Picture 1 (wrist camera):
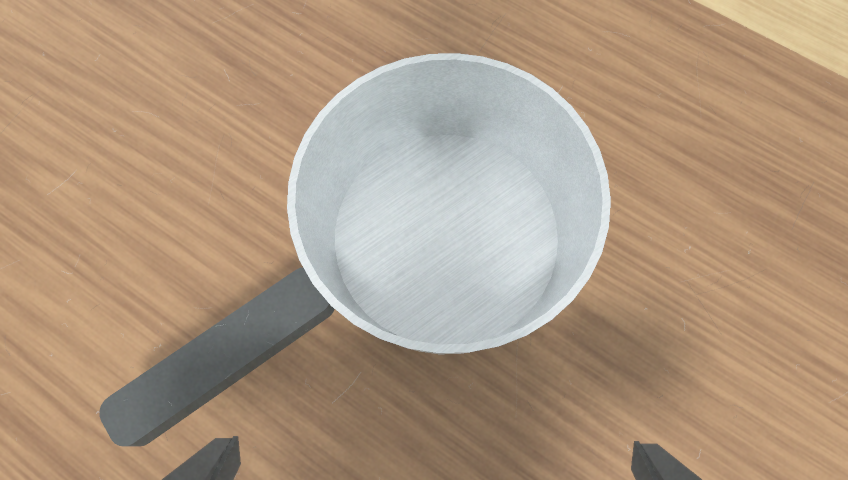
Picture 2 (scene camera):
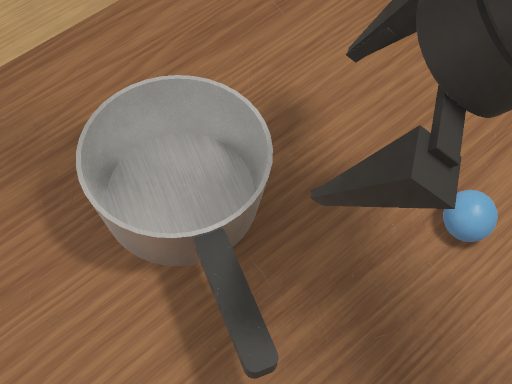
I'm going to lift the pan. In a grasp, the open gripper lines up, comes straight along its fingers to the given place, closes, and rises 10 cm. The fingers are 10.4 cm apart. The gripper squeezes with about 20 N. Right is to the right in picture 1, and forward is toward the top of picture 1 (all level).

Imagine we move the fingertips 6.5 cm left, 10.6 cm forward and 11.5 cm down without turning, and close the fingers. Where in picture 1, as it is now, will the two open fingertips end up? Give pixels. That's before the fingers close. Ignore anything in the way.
(196, 224) and (406, 225)

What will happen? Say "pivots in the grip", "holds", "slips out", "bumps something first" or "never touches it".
pivots in the grip

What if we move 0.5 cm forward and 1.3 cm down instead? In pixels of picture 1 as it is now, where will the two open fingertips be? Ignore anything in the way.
(254, 430) and (616, 435)

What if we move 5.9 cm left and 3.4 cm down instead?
(87, 449) and (412, 454)

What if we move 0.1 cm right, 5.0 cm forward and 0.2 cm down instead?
(259, 270) and (613, 273)
